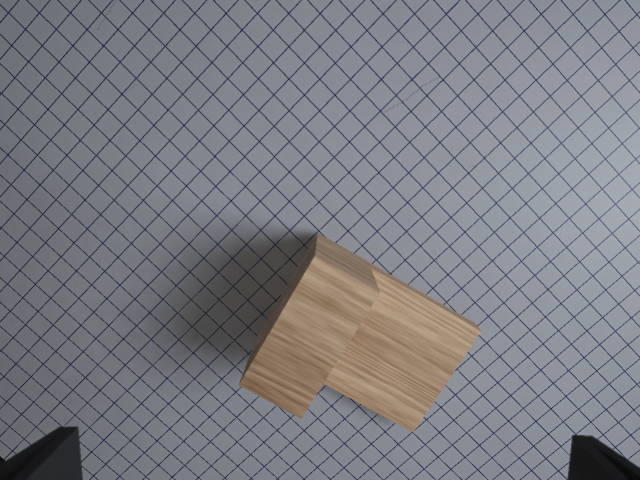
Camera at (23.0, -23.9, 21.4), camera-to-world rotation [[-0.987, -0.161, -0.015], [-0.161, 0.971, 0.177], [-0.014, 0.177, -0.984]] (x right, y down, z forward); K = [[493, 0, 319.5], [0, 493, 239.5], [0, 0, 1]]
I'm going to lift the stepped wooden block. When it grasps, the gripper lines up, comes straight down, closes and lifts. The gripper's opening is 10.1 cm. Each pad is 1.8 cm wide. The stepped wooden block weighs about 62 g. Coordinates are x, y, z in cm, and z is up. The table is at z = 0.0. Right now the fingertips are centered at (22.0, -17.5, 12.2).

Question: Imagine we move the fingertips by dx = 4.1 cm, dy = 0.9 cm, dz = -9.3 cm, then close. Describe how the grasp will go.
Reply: A finger hits the stepped wooden block on the way in.

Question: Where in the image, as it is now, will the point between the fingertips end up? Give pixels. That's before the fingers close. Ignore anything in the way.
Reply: (218, 325)

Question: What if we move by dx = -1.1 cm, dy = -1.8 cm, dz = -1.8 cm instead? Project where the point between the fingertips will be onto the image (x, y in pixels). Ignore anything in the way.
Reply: (380, 359)

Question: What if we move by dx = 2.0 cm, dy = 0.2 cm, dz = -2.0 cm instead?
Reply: (242, 412)

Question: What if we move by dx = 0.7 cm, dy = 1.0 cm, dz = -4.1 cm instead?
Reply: (296, 406)

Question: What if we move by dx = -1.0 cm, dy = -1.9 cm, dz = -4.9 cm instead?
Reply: (367, 315)

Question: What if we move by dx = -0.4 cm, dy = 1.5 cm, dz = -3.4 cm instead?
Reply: (328, 440)

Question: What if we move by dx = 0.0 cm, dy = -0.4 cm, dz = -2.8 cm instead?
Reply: (327, 389)
